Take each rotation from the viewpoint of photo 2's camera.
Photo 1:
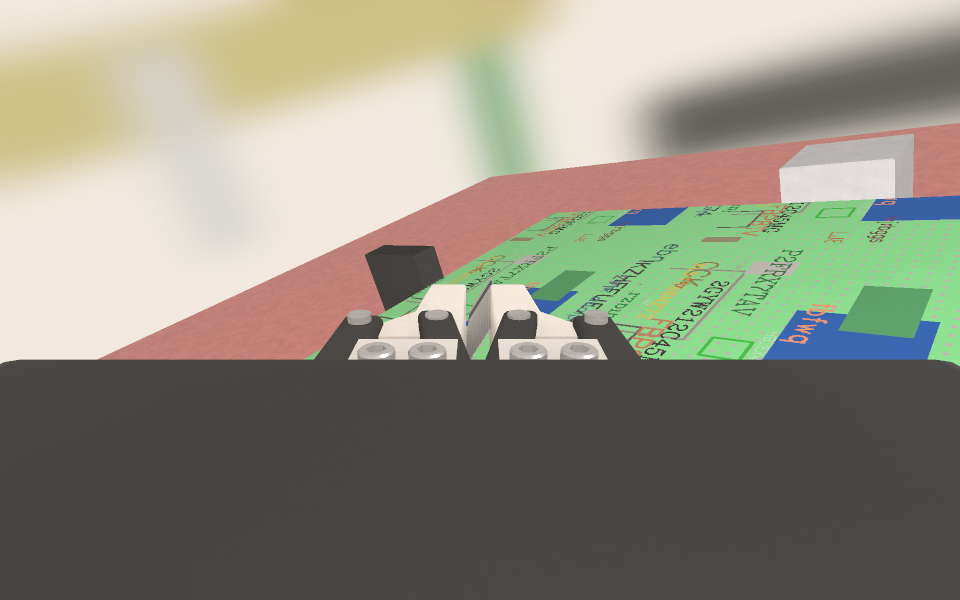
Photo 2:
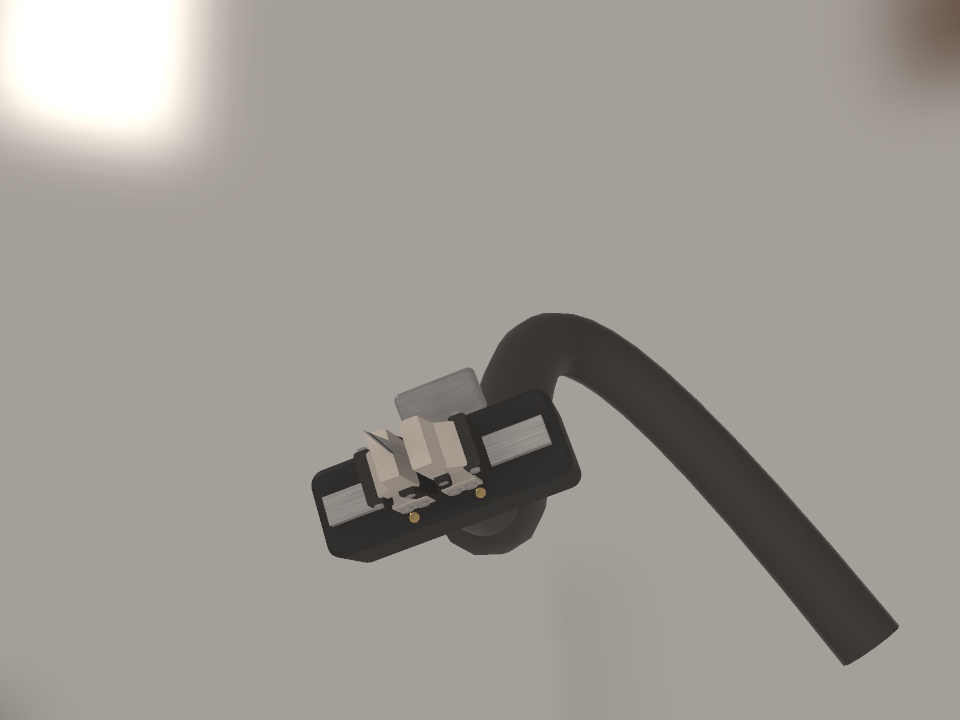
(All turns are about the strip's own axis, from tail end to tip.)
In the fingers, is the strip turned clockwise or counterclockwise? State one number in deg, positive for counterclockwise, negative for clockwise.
31
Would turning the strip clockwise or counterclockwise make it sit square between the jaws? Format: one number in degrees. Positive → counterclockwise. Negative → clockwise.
-31
